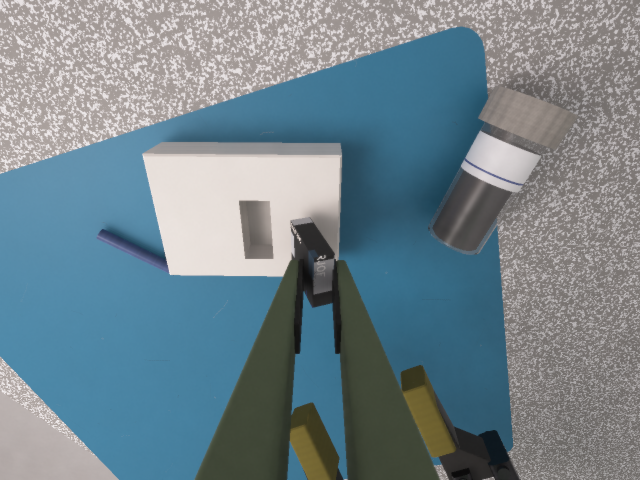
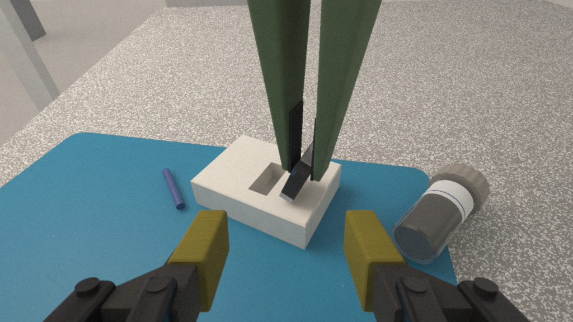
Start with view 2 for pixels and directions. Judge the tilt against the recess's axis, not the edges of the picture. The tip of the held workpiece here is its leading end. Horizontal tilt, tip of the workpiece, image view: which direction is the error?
Left
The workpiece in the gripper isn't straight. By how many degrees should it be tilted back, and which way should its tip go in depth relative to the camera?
15°, tip toward the camera
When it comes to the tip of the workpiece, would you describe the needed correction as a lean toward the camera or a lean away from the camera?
Toward
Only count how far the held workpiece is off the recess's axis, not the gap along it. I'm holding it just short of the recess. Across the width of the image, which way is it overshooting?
To the right.
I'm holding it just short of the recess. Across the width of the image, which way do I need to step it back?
To the left.
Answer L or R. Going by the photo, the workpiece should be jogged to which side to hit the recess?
L
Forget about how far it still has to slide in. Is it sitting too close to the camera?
Yes
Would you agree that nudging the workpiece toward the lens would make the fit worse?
Yes
